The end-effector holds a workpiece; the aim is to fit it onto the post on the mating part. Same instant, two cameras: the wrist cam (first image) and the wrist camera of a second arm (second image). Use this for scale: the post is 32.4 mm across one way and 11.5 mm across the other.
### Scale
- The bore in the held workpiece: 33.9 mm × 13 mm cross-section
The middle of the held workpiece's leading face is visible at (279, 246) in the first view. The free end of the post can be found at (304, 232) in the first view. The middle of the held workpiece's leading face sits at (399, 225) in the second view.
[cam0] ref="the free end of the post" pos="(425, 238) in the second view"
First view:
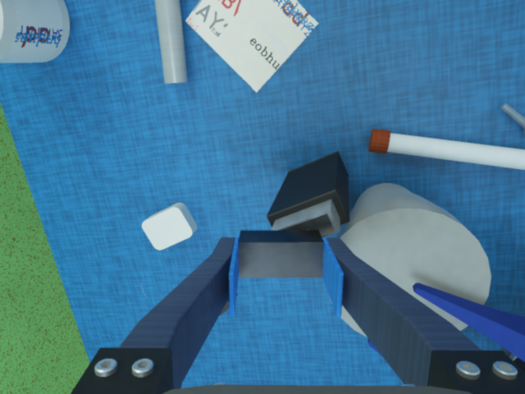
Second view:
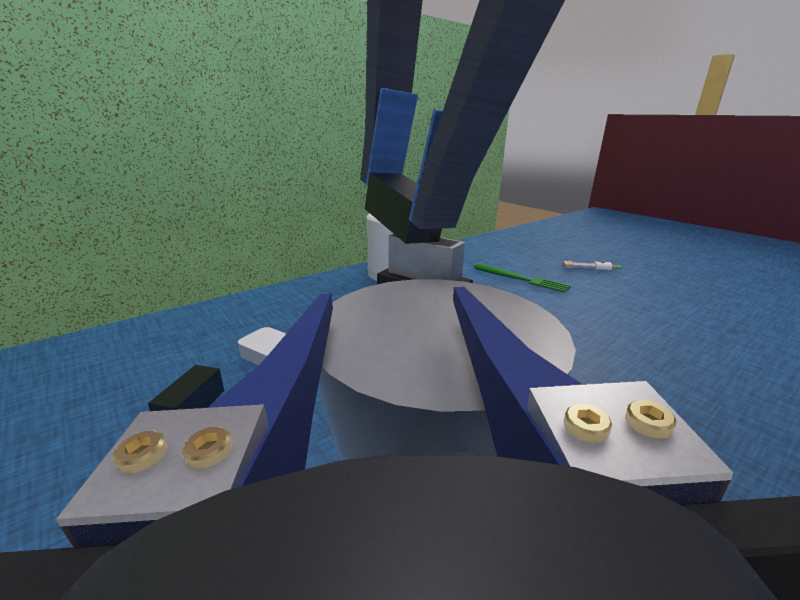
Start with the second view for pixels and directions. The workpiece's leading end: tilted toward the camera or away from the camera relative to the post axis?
Away
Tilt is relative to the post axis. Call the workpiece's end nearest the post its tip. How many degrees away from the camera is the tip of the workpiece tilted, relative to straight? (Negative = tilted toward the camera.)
6.2°
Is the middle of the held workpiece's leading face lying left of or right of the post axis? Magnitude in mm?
Left, 11.7 mm
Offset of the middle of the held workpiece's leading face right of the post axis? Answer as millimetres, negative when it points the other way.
-11.7
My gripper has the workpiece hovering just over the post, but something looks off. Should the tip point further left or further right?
Further right.
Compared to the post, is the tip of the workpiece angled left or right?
Left.
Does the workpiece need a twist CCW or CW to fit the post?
It needs a 24.7° twist CCW.
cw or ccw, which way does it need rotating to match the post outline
ccw
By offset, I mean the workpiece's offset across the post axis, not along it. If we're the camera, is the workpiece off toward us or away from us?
away from us
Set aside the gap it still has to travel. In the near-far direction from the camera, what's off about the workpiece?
It's too far from the camera.
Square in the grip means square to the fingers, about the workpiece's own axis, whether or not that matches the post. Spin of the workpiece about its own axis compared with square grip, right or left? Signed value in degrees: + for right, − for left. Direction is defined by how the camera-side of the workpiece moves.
1.2
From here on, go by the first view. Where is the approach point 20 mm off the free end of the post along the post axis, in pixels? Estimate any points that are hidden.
(299, 250)
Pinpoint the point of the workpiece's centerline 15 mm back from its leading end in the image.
(280, 258)
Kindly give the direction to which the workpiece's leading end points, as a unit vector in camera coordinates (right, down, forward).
[0.02, -0.24, 0.97]
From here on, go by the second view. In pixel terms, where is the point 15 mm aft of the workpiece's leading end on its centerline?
(406, 192)
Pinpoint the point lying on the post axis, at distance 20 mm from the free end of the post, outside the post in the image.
(427, 192)
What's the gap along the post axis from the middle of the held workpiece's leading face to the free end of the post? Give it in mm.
4.3 mm
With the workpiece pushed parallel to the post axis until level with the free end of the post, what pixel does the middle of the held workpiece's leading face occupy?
(399, 234)
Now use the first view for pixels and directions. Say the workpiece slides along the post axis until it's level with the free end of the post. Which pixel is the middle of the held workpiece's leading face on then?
(280, 242)
